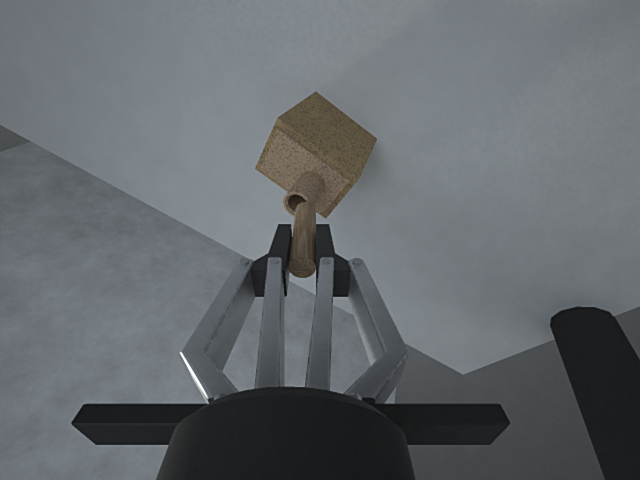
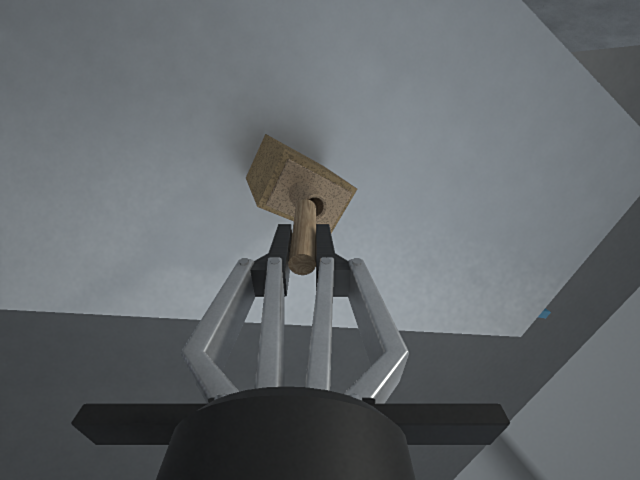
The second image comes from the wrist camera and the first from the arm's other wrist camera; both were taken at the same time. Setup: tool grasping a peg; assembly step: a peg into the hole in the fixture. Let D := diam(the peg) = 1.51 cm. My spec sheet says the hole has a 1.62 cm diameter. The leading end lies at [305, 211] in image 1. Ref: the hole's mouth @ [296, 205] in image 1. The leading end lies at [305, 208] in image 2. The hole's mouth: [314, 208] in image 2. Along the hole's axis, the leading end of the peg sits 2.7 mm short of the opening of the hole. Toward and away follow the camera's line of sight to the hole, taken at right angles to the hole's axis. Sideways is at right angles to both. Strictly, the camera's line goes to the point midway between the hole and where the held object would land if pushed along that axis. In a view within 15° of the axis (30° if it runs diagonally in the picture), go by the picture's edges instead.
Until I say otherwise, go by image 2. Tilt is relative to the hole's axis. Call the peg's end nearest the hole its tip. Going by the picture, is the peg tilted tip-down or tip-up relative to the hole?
tip-up
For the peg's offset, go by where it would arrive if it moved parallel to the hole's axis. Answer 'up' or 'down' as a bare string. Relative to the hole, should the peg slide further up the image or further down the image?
down
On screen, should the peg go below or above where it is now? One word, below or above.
below
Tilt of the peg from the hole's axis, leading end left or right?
Right
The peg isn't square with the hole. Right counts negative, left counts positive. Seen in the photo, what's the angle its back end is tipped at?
19°
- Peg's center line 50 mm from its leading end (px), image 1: [303, 251]
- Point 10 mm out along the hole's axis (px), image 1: [291, 212]
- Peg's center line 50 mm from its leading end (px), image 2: [303, 248]
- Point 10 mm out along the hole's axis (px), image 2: [318, 213]
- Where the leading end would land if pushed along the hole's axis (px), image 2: [304, 207]
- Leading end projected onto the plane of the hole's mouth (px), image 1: [306, 209]
